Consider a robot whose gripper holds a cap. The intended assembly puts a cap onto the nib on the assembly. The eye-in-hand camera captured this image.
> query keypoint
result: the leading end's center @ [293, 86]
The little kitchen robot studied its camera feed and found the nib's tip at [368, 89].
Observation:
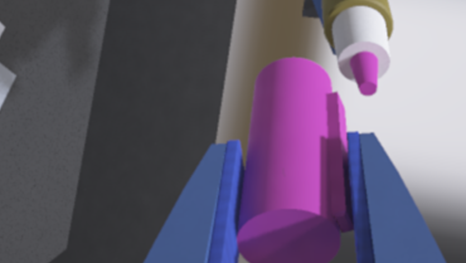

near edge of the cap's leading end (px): [290, 56]
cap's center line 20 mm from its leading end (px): [291, 157]
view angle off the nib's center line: 42°
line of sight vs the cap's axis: 43°
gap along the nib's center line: 1.3 mm
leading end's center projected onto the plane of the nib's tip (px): [293, 83]
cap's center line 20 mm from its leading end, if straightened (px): [292, 155]
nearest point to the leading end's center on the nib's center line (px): [368, 93]
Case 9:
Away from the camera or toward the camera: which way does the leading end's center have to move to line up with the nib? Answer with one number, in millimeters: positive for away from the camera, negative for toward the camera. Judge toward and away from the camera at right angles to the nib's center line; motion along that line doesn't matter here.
3.4
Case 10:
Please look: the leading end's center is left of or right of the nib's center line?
left
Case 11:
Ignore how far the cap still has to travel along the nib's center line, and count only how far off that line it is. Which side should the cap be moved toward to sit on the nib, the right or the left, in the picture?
right
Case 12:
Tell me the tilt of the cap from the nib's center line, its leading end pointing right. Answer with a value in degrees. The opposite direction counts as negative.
1
